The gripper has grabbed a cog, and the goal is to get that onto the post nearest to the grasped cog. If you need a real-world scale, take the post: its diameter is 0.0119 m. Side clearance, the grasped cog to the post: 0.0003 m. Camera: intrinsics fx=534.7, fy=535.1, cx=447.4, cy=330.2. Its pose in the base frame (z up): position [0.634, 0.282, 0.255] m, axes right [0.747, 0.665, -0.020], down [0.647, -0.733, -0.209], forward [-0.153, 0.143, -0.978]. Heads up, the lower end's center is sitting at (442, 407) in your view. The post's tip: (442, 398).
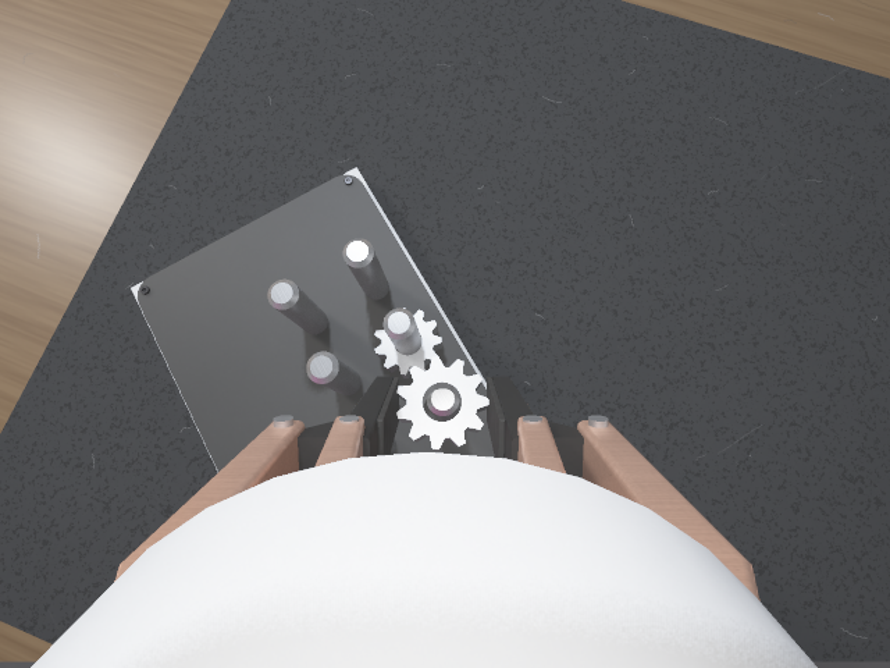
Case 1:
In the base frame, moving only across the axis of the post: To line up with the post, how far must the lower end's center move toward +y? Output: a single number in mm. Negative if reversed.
2.5
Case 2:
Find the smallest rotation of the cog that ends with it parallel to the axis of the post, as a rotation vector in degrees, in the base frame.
[3, 1, 0]
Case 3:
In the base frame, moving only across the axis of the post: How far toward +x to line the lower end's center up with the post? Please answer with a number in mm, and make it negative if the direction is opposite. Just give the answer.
-2.4
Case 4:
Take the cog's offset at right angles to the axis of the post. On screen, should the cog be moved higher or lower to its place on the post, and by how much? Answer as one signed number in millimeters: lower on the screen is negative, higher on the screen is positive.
+3.4 mm
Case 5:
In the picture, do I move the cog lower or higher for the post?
Move it higher in the picture.
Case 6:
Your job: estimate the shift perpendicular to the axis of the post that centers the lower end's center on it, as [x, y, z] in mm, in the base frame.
[-2.4, 2.5, 0.0]
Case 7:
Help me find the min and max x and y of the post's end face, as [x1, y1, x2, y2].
[431, 387, 454, 410]
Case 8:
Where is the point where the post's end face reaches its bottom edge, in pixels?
(442, 410)
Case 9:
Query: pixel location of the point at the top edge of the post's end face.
(442, 387)
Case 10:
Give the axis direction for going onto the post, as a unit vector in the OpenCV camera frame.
[0.02, 0.21, 0.98]
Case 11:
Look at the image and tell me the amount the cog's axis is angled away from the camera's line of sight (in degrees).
7°
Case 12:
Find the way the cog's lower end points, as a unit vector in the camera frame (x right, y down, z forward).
[0.00, 0.25, 0.97]
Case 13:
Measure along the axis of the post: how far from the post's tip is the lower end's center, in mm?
Hard to tell from nearly end-on: probably 0 to 12 mm. A look from the side would help.
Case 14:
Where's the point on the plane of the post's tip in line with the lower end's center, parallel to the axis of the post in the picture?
(443, 408)
